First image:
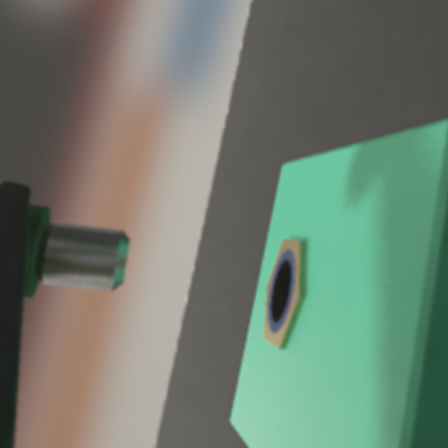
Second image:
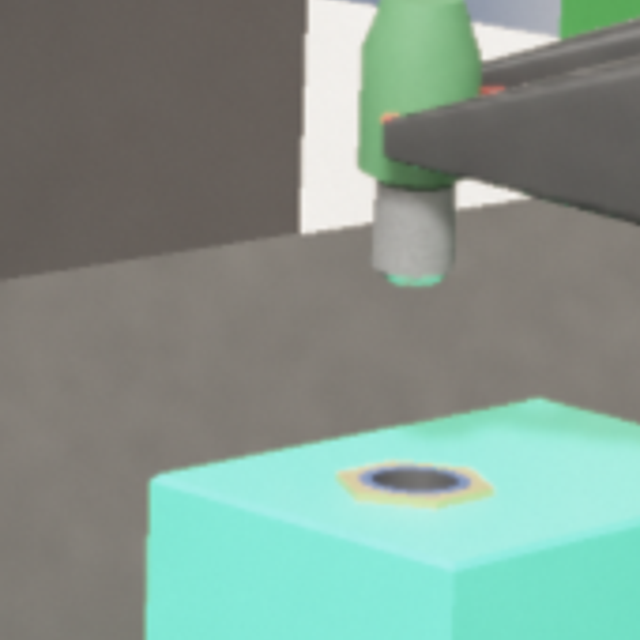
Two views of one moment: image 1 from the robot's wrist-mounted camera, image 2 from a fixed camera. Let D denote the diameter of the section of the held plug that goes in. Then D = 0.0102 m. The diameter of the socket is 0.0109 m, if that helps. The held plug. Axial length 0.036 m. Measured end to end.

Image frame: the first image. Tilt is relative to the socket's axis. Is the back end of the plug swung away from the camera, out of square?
Yes
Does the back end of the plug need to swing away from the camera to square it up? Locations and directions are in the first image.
No
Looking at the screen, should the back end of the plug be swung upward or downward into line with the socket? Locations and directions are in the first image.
upward
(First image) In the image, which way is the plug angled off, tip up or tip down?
Tip up
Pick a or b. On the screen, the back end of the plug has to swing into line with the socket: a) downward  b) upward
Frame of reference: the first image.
b
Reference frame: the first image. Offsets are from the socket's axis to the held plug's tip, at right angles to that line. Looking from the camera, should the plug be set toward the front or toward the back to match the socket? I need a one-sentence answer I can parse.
It should be set toward the front.
